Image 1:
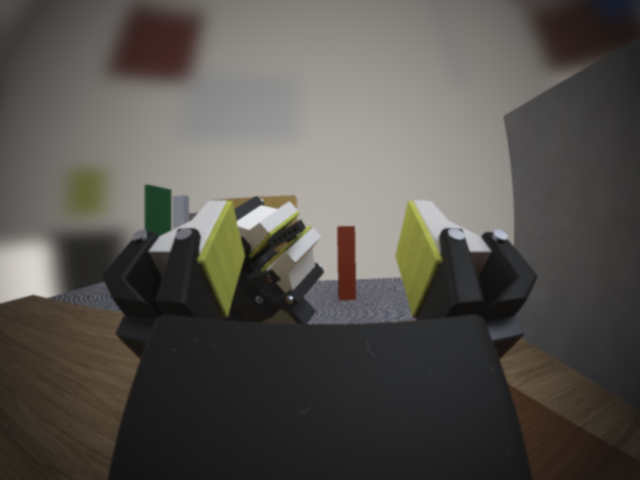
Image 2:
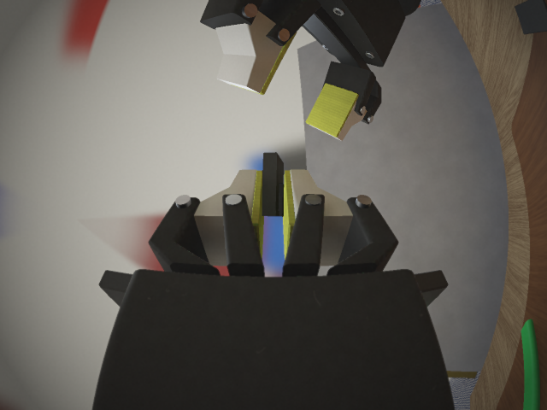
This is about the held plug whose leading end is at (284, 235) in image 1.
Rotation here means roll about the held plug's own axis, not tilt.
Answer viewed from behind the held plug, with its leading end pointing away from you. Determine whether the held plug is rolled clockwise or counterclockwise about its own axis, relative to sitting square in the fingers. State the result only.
Counterclockwise

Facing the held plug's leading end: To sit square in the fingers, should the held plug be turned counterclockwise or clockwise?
Counterclockwise
